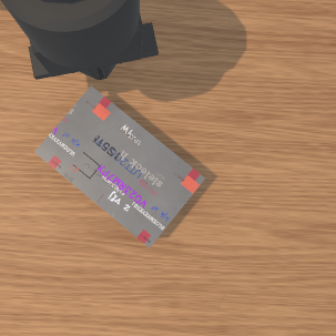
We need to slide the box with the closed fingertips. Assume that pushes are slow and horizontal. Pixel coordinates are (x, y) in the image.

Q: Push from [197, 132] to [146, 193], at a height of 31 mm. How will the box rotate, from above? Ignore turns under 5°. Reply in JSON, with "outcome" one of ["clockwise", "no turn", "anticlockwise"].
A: {"outcome": "clockwise"}
